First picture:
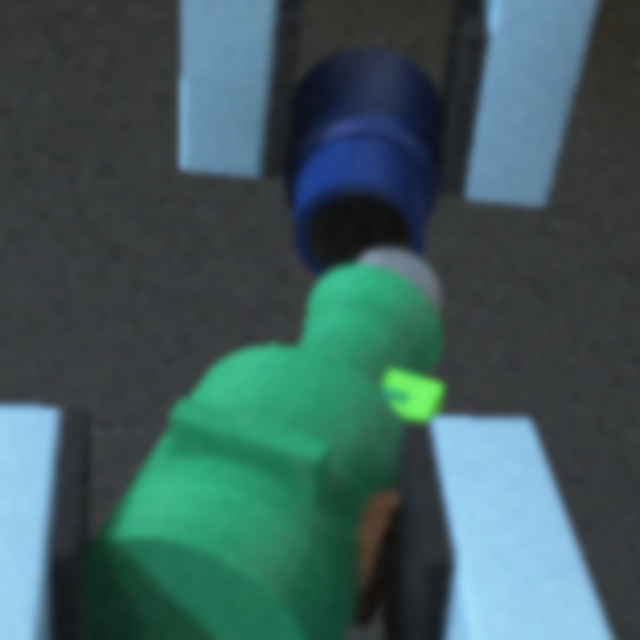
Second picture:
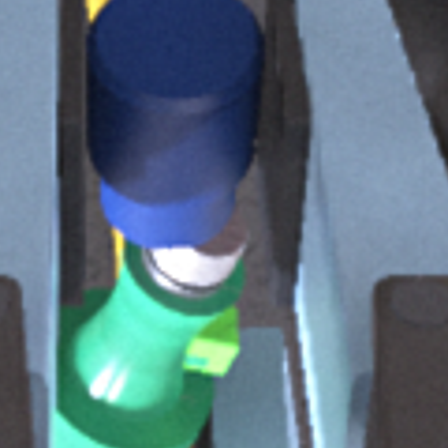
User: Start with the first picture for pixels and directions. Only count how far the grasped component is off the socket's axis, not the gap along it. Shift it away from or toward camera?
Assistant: Toward
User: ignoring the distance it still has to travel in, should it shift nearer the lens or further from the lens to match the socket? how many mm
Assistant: nearer the lens, 1.6 mm
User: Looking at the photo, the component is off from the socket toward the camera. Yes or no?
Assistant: No
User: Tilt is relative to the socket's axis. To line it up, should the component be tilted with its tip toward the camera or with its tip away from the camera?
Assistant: Tilt it 5.0° with its tip toward the camera.
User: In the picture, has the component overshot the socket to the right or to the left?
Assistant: It has overshot to the right.
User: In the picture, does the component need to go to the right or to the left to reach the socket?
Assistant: It needs to go to the left.
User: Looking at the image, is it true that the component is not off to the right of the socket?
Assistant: No
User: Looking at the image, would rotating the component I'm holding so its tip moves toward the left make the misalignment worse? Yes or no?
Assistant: No
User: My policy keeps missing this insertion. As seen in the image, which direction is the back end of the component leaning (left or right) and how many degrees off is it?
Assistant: Left, 17.0 degrees
